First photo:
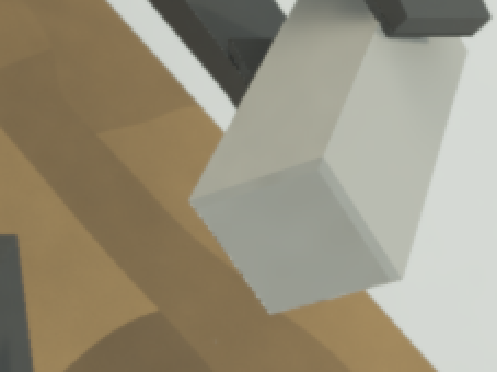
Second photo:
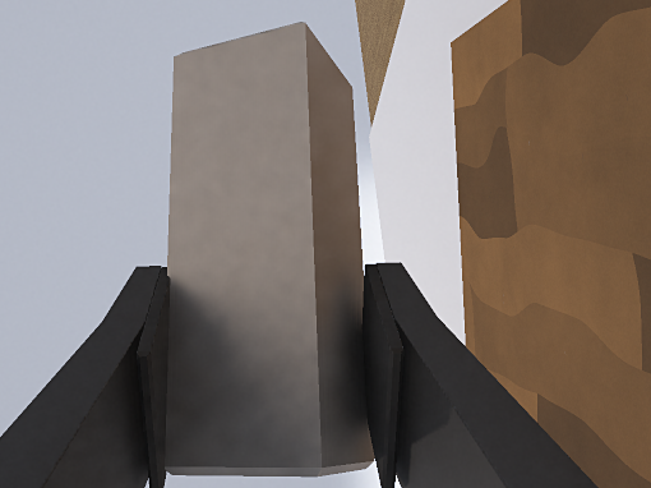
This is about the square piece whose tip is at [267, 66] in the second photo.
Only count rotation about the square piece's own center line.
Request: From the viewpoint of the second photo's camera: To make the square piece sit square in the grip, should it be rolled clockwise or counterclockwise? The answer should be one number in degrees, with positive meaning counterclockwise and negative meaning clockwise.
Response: -24.0
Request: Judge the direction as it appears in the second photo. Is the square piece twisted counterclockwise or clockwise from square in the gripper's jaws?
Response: Counterclockwise
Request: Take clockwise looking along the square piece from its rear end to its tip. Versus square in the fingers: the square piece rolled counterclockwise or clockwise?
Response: Counterclockwise
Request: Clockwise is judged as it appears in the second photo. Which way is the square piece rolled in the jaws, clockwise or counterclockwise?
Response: Counterclockwise
